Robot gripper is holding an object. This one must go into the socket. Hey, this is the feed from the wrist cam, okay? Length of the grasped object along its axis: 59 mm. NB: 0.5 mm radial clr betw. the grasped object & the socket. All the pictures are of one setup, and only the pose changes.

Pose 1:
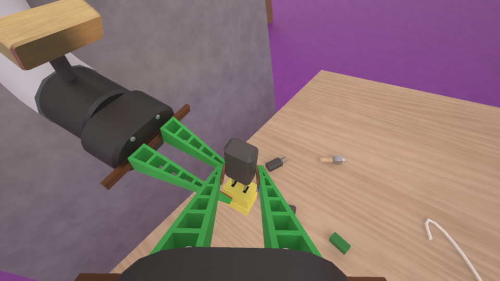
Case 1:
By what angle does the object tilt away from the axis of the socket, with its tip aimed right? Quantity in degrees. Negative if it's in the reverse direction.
0
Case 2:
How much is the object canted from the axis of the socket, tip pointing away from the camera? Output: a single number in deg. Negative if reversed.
0
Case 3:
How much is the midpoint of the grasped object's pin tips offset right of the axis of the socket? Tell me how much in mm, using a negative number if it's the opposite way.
-0.2
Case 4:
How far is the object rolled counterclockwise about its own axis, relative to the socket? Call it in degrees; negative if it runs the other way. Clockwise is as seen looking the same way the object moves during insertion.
0
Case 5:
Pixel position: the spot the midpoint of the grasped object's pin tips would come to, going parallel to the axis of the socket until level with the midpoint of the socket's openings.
x=239, y=186
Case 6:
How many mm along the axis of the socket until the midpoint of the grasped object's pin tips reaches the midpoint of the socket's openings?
3.4 mm

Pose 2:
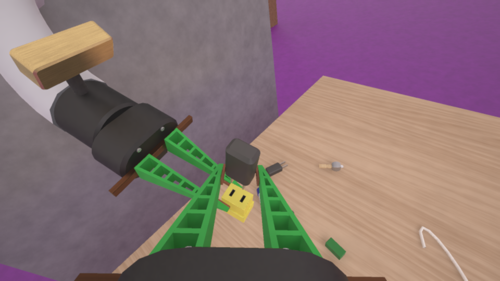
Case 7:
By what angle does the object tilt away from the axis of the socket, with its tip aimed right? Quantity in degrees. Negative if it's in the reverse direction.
-3
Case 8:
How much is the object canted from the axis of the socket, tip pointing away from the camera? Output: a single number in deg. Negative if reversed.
2
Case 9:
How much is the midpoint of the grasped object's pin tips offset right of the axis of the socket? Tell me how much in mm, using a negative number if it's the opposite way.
0.8
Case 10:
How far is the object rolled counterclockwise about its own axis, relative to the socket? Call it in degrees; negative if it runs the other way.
0
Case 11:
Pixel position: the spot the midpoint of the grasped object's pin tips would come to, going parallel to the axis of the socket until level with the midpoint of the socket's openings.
x=238, y=194
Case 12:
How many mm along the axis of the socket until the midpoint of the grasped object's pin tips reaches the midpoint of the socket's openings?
23.6 mm

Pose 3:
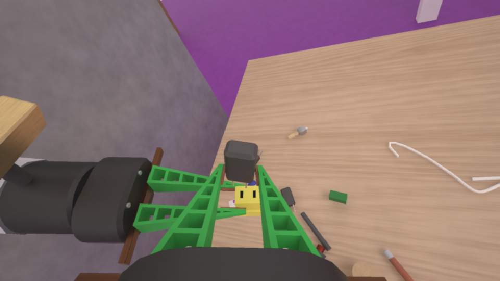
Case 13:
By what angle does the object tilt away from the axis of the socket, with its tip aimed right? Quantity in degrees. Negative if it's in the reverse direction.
-8
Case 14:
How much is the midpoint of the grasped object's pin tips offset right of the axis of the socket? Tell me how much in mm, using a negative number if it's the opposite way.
-5.2
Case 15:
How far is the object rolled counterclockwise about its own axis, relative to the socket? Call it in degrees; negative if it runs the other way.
-7
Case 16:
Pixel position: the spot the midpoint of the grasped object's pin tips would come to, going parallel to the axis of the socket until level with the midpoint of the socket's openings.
x=242, y=193
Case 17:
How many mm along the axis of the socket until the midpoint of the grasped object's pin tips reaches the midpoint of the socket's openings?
21.2 mm

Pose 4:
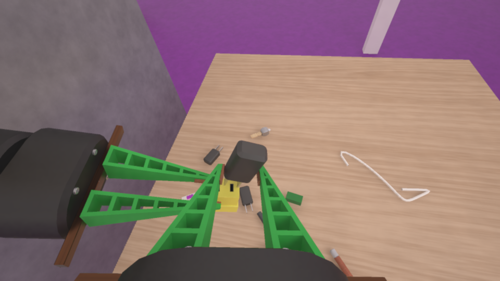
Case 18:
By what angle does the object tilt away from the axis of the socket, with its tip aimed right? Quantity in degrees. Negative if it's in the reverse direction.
-10
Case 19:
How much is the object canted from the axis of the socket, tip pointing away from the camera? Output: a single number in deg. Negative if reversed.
-1
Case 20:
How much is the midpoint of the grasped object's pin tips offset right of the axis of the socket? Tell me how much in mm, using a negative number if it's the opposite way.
4.9
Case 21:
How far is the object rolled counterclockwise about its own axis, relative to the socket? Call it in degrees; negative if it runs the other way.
-3
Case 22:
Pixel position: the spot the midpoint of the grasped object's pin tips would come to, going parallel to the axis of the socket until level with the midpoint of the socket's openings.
x=230, y=184
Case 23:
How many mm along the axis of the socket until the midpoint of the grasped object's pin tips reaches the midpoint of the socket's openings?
2.5 mm

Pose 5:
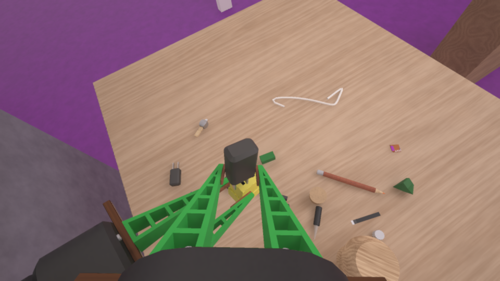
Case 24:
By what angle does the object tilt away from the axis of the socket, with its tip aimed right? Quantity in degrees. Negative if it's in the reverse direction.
0
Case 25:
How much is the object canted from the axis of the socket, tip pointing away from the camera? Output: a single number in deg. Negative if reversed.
0
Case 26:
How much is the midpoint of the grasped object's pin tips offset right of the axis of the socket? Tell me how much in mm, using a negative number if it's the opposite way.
-5.8
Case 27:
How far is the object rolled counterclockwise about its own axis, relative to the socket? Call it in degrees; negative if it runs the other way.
-13
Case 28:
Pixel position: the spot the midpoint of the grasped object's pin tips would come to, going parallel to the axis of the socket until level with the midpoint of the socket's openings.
x=239, y=186
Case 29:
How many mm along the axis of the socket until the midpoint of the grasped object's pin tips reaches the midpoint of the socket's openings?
4.4 mm

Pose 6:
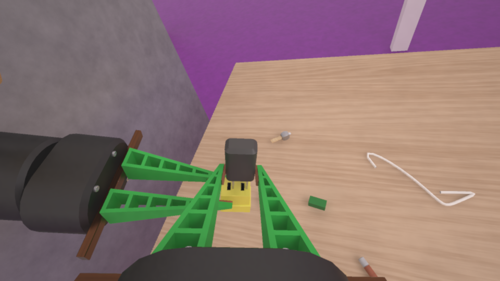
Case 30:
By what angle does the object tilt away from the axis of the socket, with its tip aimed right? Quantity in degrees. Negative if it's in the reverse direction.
0
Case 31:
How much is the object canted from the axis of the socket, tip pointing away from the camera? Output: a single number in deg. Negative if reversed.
-4
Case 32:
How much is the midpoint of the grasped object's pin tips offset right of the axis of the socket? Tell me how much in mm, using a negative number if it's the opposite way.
3.8
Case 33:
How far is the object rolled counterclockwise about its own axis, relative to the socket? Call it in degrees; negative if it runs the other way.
0
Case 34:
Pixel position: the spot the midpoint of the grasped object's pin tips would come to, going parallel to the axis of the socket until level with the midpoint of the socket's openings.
x=239, y=186
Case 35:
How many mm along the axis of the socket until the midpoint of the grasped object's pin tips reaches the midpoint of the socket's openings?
0.3 mm

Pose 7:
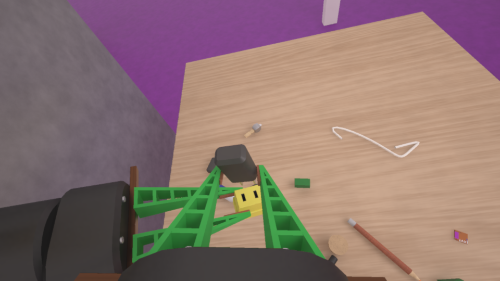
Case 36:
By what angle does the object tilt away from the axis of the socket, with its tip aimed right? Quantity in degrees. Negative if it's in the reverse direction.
16
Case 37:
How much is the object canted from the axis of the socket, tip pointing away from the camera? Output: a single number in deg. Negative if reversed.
8
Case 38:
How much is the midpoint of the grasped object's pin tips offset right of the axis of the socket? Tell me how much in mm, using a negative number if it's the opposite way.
-2.3
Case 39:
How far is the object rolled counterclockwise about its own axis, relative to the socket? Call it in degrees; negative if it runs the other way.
-17
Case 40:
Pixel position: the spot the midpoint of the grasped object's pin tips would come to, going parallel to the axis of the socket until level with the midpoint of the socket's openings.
x=248, y=190
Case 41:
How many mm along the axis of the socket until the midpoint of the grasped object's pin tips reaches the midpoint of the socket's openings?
18.8 mm

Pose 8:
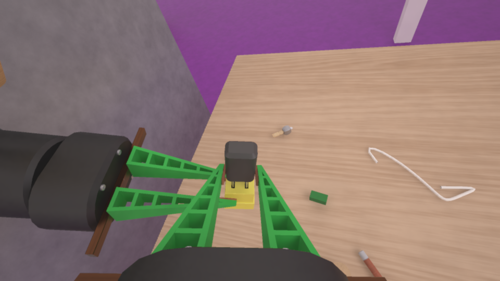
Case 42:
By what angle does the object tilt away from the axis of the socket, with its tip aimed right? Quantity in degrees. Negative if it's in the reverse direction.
0
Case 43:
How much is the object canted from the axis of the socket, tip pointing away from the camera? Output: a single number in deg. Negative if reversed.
0
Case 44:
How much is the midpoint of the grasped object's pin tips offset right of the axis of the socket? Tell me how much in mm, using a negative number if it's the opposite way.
0.0
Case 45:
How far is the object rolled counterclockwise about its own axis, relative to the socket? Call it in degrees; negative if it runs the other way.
0
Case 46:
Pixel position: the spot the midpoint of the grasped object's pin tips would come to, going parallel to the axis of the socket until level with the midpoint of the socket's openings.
x=239, y=184
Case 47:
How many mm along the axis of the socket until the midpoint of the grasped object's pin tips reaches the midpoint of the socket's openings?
0.1 mm
